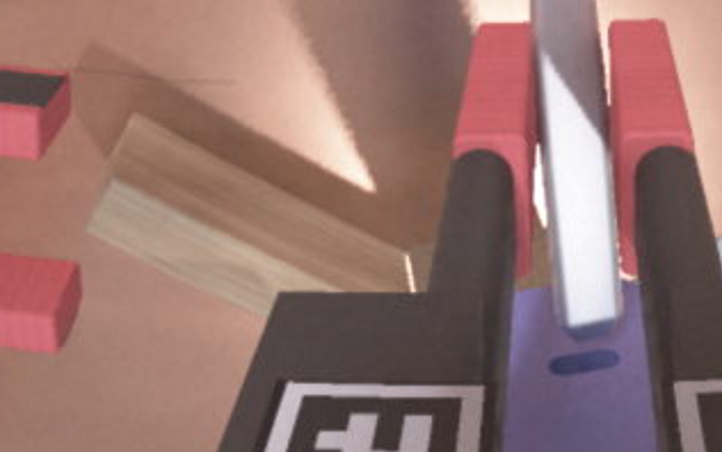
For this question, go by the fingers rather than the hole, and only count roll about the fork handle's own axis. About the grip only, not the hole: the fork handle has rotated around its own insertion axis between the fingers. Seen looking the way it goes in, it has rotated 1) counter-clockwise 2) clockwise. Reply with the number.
1
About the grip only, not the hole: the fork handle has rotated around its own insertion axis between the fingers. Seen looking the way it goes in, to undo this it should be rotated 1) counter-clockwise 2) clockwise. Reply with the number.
2
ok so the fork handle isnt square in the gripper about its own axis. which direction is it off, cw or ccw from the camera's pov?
ccw
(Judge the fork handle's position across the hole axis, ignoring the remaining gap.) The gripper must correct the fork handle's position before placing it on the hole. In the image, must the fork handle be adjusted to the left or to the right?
To the left
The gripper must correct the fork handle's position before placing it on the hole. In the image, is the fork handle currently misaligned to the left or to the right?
To the right
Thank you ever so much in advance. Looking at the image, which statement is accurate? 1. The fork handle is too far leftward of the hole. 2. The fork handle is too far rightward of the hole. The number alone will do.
2
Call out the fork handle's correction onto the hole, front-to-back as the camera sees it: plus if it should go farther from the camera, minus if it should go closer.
+4.1 mm
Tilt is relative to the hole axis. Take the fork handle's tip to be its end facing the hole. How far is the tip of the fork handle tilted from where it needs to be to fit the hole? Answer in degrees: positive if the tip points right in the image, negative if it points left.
+2°
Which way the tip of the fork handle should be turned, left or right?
It should be turned to the left.
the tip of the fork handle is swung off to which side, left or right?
right
